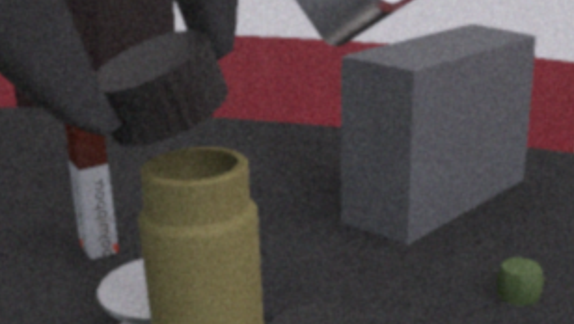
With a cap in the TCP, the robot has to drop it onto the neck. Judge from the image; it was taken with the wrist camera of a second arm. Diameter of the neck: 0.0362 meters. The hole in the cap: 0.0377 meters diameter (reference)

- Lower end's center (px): (170, 112)
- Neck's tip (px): (193, 164)
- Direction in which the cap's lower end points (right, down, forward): [0.24, 0.71, 0.66]
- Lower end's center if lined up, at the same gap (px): (190, 118)
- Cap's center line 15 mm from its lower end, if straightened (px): (167, 69)
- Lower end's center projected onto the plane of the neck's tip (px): (173, 156)
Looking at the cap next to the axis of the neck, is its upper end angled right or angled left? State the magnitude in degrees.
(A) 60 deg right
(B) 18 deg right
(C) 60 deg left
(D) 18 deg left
D
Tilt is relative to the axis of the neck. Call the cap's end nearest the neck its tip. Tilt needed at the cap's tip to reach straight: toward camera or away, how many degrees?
Toward, 7°
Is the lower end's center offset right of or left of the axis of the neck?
Left
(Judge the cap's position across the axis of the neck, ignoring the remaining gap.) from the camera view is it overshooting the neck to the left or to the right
to the left
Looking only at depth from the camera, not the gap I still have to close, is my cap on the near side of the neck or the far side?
It's on the far side.
